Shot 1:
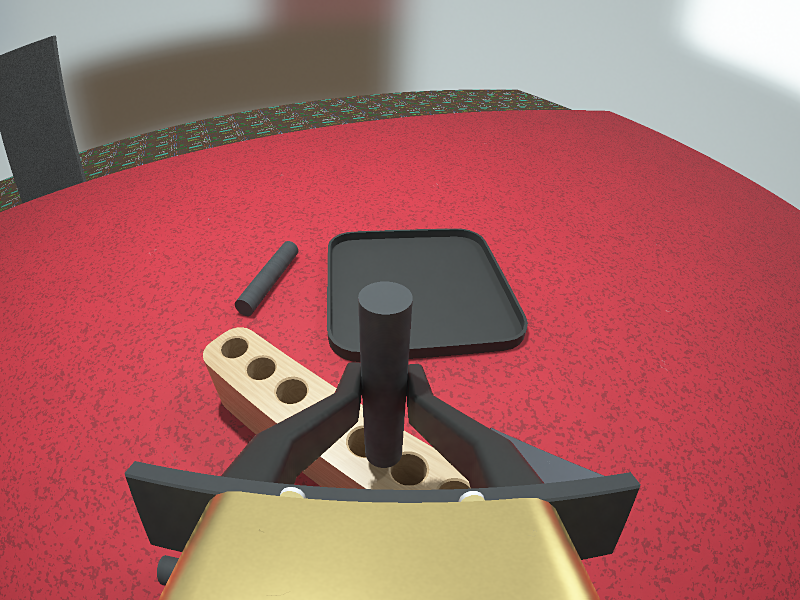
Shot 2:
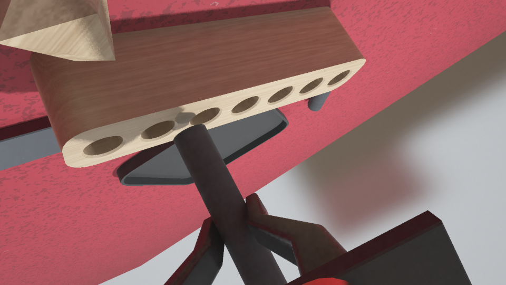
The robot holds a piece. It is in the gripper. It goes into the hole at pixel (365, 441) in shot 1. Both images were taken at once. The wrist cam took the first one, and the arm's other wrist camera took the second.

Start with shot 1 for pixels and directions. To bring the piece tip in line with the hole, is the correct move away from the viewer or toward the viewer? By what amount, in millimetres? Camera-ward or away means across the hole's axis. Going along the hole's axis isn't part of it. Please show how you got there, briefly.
Shot 1: leading end at [383, 452], hole at [365, 441]
Shot 2: leading end at [189, 133], hole at [205, 117]
Let g be the gap along the axis, d the offset away from shot 1's camera, and s the offset to the right in shot 1
s ≈ 8.2 mm
In shot 1 it looks -5.4 mm out along the axis: 0.51 g + 0.86 d - 0.03 s = -5.4
In shot 2 it looks 3.1 mm out along the axis: 0.93 g + 0.36 d + 0.08 s = 3.1
Solving: g = 6.4 mm, d = -9.8 mm
So: away, 9.8 mm
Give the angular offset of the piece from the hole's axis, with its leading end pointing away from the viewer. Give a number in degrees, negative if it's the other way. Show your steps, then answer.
Leading end at [383, 452]
50 mm back along its center line: [384, 378]
If it were straight, that would be at [384, 383]
The difference has a component of 4.5 px away from the viewer
At about 2.17 px/mm, that's 4.5 / 2.17 = 2.1 mm
Its rear end leans asin(2.1 / 50) = 2° that way, so its leading end points toward the viewer
So: -2
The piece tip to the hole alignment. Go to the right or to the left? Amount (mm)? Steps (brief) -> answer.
Leading end at [383, 452], hole at [365, 441]
Gap along the axis ≈ 6.5 mm
Pushed straight in, it lands at [383, 459]
Its miss has a component of 17.7 px to the right
Scale that way ≈ 2.16 px/mm
Offset = 17.7 / 2.16 = 8.2 mm
So: left, 8.2 mm
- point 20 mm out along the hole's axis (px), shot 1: [364, 417]
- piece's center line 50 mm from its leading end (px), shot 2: [238, 229]
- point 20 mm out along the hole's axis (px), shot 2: [223, 152]
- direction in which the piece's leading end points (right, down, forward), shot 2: [-0.47, -0.86, 0.21]
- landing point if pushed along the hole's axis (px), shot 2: [183, 121]
